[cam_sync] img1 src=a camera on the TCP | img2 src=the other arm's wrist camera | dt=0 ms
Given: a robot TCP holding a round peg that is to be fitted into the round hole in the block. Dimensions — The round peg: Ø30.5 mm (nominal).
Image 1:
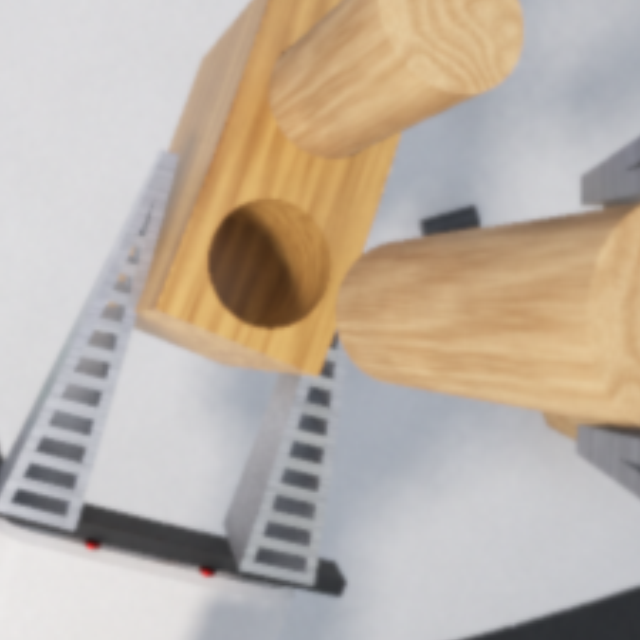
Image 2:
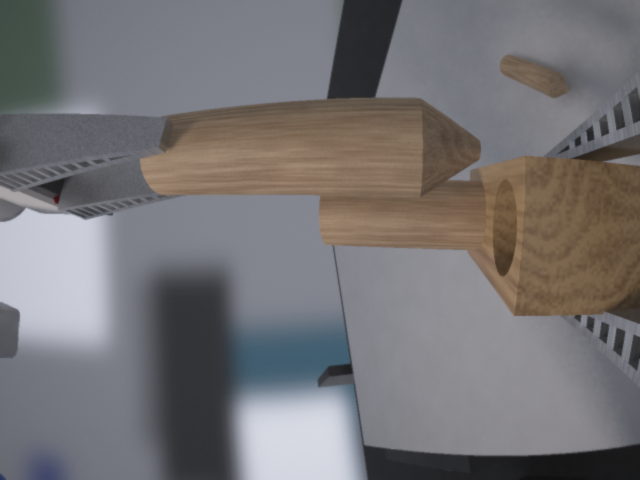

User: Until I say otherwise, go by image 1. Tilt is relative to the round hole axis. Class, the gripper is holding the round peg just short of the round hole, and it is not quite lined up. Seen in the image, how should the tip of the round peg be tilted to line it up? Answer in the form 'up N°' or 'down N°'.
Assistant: down 2°
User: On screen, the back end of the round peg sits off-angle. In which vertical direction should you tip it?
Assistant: Up
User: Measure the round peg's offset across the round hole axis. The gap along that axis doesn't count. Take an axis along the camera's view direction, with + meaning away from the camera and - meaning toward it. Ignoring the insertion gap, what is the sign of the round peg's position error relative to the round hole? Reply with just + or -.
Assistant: +
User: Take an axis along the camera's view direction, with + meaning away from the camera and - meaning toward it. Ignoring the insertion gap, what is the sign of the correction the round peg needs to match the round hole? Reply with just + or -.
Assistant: -
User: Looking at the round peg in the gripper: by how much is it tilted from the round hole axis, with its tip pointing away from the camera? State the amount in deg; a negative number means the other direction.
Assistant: 0
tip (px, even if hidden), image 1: [368, 312]
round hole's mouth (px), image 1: [270, 263]
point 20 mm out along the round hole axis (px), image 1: [297, 257]
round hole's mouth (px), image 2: [503, 227]
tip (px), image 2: [478, 149]
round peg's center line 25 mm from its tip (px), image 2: [398, 147]
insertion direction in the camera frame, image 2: [0.97, 0.03, -0.25]
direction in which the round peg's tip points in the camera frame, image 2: [0.97, 0.04, -0.23]
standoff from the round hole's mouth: 9.4 mm
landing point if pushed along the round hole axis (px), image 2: [507, 151]
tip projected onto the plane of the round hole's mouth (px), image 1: [353, 313]
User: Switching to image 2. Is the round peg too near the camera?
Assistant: Yes
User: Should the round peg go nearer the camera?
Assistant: No
